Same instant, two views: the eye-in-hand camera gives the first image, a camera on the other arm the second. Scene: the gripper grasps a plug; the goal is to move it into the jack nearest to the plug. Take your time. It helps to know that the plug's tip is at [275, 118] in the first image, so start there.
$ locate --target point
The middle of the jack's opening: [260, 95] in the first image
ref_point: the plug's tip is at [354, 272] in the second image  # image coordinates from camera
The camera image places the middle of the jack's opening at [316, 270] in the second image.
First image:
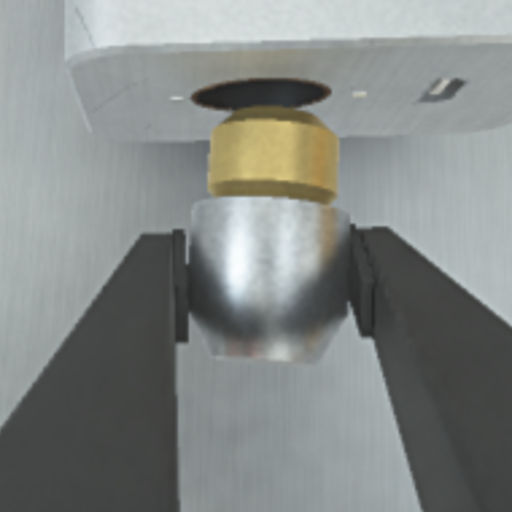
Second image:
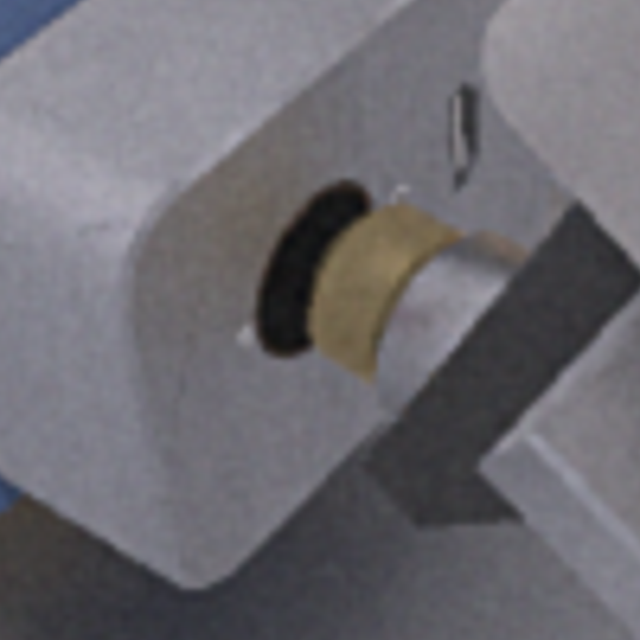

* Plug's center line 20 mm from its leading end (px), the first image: [268, 254]
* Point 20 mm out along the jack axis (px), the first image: [267, 231]
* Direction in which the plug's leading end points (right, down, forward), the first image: [0.08, -0.94, 0.33]
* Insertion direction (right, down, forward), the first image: [-0.02, -0.95, 0.30]
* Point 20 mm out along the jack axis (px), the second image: [468, 346]
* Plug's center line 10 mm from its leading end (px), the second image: [422, 312]
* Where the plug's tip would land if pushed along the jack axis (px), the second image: [328, 259]
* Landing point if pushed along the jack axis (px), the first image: [274, 95]

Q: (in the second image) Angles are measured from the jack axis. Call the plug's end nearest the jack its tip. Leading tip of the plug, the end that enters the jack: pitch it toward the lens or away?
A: Toward the lens

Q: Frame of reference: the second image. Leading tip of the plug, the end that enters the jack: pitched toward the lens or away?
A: Away

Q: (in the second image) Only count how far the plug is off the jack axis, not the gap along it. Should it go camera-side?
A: Yes.

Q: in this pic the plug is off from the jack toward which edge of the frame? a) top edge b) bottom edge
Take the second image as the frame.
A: a

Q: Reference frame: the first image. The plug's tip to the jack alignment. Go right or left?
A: Left

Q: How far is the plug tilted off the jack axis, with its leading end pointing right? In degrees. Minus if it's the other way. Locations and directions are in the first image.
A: 6

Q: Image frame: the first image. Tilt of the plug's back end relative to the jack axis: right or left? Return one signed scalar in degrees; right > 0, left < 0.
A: -6
